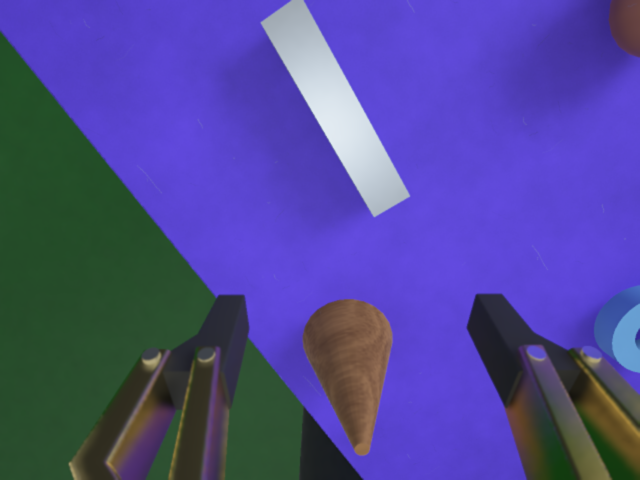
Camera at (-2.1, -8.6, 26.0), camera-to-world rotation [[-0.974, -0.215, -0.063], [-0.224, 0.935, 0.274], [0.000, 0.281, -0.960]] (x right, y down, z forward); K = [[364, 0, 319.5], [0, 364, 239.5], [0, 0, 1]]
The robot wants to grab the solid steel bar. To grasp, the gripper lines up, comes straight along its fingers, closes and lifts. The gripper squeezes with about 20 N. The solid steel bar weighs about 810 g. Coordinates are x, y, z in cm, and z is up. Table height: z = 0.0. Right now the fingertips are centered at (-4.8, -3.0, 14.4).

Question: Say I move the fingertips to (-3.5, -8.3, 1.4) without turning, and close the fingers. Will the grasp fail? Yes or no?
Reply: No

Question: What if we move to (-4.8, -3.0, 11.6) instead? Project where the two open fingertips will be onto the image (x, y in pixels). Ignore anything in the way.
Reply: (259, 282) and (444, 281)

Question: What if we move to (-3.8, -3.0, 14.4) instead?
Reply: (219, 307) and (443, 306)

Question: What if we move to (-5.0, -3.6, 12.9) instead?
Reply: (264, 281) and (466, 280)

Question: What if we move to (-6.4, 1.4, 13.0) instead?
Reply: (273, 395) and (458, 394)
